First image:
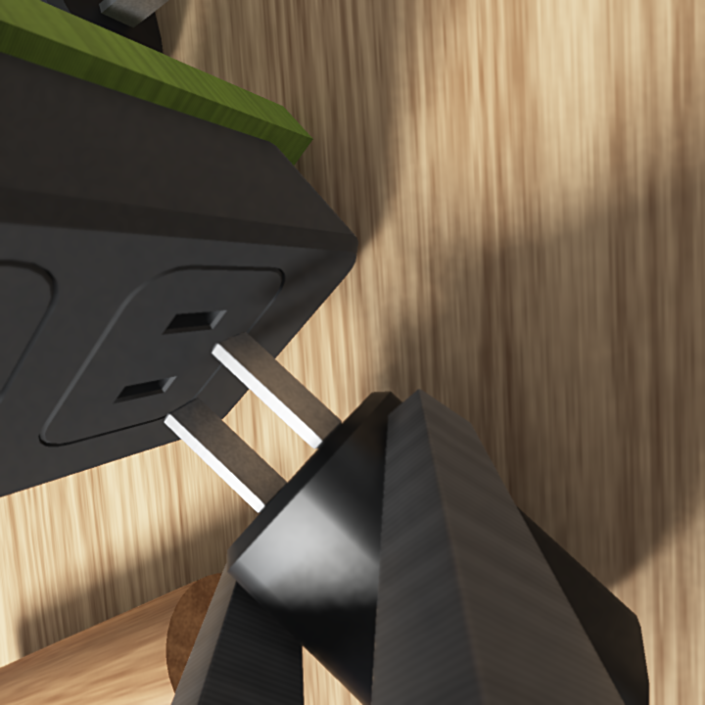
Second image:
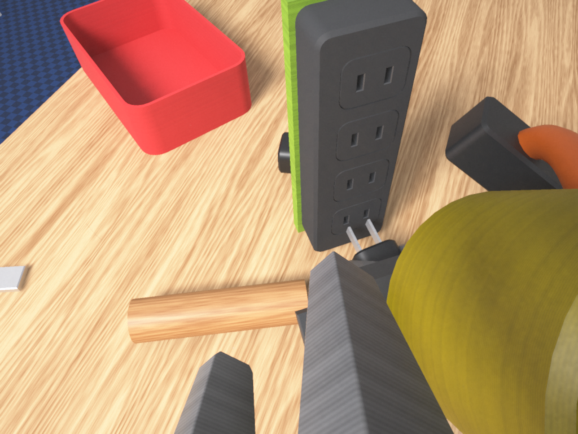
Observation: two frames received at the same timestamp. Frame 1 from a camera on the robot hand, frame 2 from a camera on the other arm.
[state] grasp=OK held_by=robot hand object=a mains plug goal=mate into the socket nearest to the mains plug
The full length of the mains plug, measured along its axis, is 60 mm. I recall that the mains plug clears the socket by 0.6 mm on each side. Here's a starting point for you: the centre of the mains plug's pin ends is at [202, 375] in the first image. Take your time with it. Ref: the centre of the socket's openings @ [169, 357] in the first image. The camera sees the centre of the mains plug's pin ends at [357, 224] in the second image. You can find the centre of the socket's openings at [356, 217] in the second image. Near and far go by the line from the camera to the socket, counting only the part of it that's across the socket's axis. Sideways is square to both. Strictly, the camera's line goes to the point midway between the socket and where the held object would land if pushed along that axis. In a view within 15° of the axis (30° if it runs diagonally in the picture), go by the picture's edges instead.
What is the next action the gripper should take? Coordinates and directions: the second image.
Swing the mains plug's tail end 13 degrees nearer to the camera, pivoting on its leading end. Shift the mains plug 1.6 mm to the right and 3.2 mm nearer to the camera. Then slide it straight in.

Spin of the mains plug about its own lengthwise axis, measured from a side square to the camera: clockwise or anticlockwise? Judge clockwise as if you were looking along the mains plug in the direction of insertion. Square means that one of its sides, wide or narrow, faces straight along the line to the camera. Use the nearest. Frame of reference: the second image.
clockwise
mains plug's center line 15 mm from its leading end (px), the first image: [288, 456]
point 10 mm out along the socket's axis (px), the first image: [214, 420]
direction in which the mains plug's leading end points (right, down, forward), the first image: [-0.74, -0.67, 0.09]
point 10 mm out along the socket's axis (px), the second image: [363, 230]
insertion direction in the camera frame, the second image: [-0.34, -0.75, 0.57]
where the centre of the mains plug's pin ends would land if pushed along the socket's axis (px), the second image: [355, 220]
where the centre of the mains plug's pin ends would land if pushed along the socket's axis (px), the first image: [189, 356]

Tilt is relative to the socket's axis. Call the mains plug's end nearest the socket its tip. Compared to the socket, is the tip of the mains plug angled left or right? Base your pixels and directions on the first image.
Left.

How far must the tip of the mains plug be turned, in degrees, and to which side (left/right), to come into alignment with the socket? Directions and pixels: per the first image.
10 degrees, right
